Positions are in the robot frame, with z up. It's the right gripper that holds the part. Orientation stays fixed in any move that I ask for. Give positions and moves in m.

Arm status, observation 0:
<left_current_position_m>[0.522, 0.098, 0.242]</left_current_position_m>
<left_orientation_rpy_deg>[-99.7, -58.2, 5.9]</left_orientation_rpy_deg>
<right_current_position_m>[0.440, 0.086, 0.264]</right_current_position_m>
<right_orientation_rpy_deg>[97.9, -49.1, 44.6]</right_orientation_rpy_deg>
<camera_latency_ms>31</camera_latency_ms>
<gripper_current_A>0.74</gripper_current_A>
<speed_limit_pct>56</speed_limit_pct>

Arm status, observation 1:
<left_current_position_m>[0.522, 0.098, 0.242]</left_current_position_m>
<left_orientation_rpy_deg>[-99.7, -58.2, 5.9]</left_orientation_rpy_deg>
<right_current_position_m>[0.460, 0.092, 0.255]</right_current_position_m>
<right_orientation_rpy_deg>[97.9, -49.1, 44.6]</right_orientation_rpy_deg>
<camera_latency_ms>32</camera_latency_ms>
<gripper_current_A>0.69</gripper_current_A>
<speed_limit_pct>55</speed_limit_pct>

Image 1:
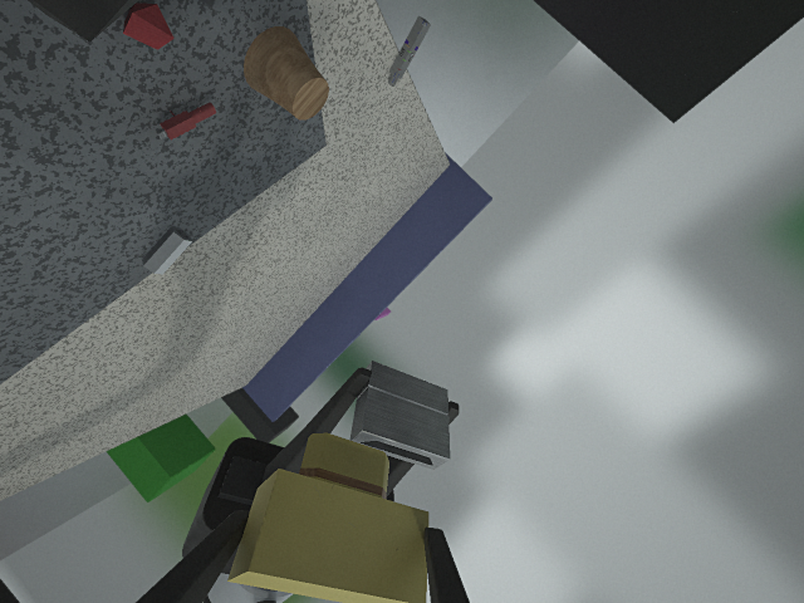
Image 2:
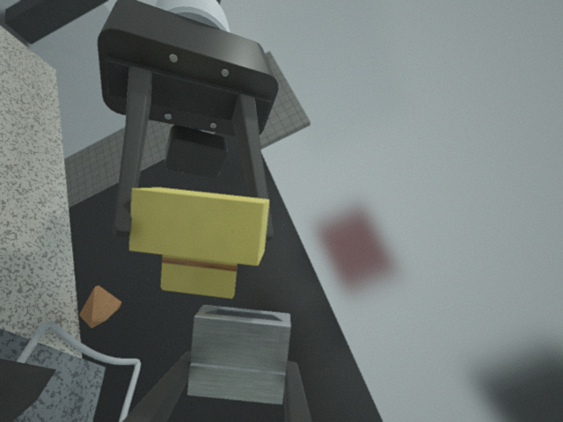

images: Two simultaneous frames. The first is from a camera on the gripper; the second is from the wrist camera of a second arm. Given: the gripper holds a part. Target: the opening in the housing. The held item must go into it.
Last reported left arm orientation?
[-99.7, -58.2, 5.9]
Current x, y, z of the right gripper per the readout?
[0.460, 0.092, 0.255]
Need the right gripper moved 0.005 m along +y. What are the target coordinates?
[0.460, 0.097, 0.255]
